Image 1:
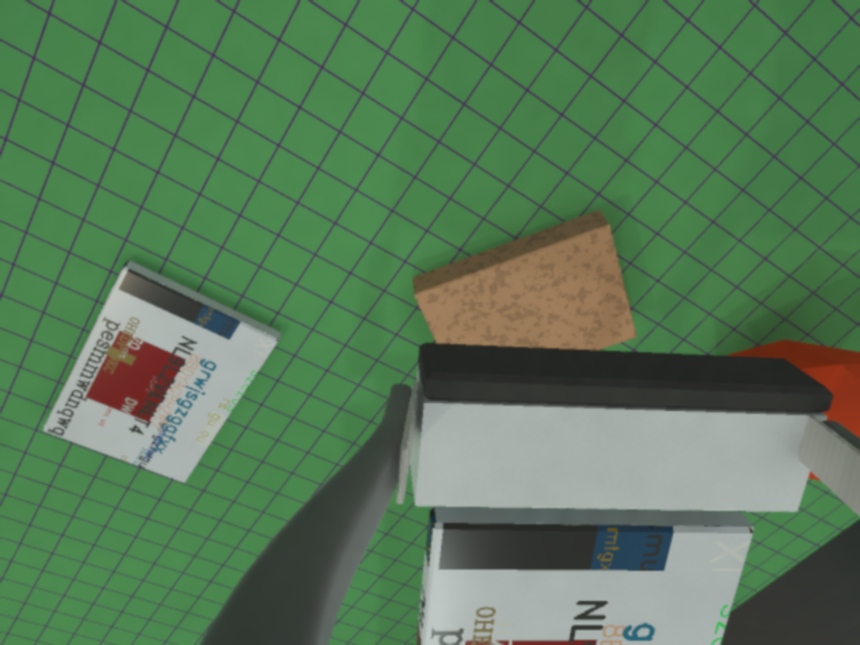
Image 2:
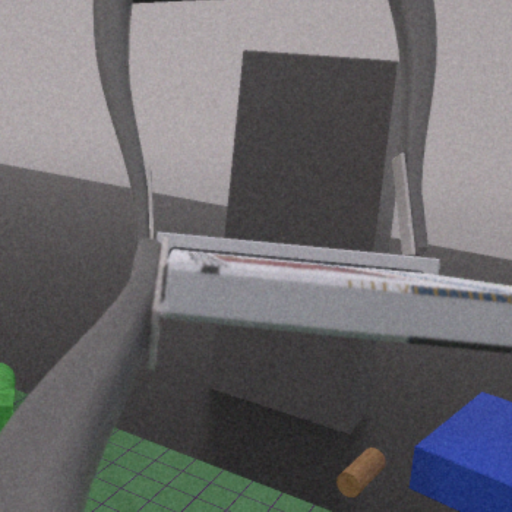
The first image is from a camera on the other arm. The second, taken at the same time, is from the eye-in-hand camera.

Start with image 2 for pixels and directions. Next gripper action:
It's lined up and straight, so push it straight in.
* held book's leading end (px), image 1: x=593, y=516
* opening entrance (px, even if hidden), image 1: x=598, y=486
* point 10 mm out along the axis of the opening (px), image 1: x=590, y=528
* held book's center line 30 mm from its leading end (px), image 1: x=570, y=633
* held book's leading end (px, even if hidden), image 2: x=299, y=275
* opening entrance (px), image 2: x=295, y=274
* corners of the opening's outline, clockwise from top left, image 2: x=168, y=246, x=426, y=270, x=424, y=304, x=165, y=278
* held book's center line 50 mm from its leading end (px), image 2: x=343, y=289
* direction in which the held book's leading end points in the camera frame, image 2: [0.03, 0.10, 0.99]
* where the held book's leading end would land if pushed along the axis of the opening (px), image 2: x=295, y=274
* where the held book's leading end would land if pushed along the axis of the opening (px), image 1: x=599, y=487
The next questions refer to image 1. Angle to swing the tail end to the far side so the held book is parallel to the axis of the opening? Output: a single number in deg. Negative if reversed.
0
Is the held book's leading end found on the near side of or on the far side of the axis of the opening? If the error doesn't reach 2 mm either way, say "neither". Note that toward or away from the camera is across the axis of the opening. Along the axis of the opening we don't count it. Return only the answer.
neither
